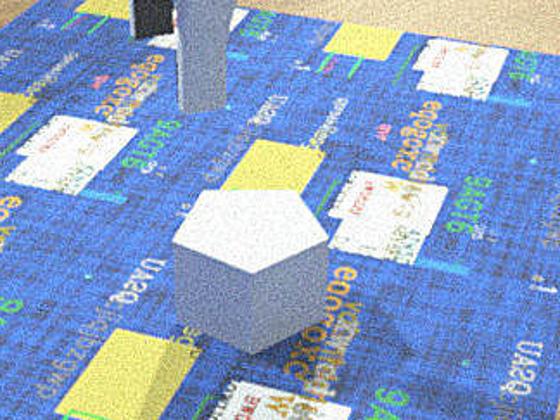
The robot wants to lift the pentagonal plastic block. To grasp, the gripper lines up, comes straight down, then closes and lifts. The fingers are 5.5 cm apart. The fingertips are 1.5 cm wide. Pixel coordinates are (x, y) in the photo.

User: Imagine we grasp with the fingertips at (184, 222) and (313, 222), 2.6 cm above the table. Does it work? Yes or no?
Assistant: Yes
